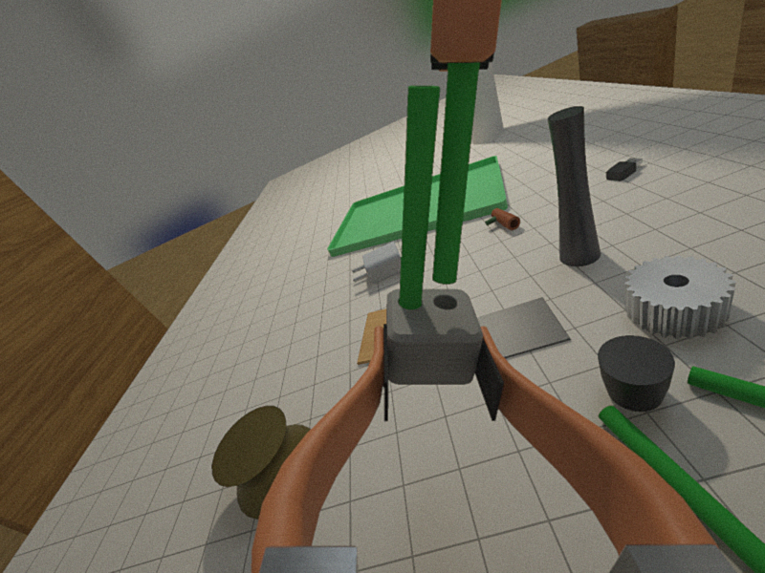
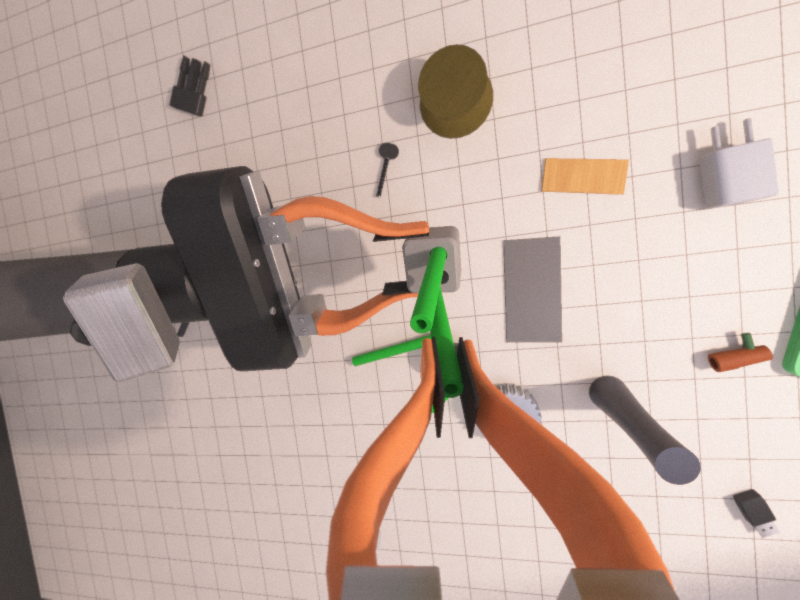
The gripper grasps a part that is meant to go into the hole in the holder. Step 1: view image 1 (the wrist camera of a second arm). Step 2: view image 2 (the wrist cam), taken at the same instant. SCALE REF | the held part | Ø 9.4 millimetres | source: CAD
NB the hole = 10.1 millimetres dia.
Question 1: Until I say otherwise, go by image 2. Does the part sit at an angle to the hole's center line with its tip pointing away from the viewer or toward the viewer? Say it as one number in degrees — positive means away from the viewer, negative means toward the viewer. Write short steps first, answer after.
Tip at (431, 283)
50 mm back along its center line: (440, 329)
If it were straight, that would be at (419, 330)
The difference has a component of 4.2 px toward the viewer
At about 1.8 px/mm, that's 4.2 / 1.8 = 2.3 mm
Its back end leans asin(2.3 / 50) = 3° that way, so its tip points away from the viewer
Answer: 3
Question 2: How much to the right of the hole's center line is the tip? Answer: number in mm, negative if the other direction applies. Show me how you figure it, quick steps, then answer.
Tip at (431, 283), hole at (440, 277)
Gap along the axis ≈ 13.4 mm
Pushed straight in, it lands at (433, 273)
Its miss has a component of 7.1 px to the left
Scale that way ≈ 1.63 px/mm
Offset = 7.1 / 1.63 = 4.4 mm
Answer: -4.4
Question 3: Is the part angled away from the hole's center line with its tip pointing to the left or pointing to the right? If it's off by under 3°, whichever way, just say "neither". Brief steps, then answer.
Tip at (431, 283)
50 mm back along its center line: (440, 329)
If it were straight, that would be at (419, 330)
The difference has a component of 19.7 px to the right
At about 2.17 px/mm, that's 19.7 / 2.17 = 9.1 mm
Its back end leans asin(9.1 / 50) = 10° that way, so its tip points to the left
Answer: left
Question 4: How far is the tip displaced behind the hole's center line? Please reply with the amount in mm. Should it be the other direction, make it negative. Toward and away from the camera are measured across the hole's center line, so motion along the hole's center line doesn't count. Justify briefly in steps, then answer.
Image 2: tip at (431, 283), hole at (440, 277)
Image 1: tip at (444, 279), hole at (445, 301)
Let g be the gap along the axis, d the offset away from image 2's camera, and s the offset to the right in image 2
s ≈ -4.4 mm
In image 2 it looks 4.4 mm out along the axis: 0.43 g + 0.9 d + 0.02 s = 4.4
In image 1 it looks 8.4 mm out along the axis: 0.81 g - 0.03 d + 0.59 s = 8.4
Solving: g = 13.5 mm, d = -1.5 mm
Answer: -1.5
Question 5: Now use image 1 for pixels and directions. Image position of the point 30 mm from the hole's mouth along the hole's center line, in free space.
(454, 236)
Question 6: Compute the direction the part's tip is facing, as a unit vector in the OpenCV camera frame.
[-0.01, 0.92, 0.40]
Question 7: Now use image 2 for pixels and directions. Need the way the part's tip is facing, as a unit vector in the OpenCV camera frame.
[0.00, -0.47, 0.88]
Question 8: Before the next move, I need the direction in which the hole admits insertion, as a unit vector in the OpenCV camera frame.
[0.19, -0.48, 0.86]
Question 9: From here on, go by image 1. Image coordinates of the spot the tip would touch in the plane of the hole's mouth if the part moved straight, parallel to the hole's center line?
(440, 307)
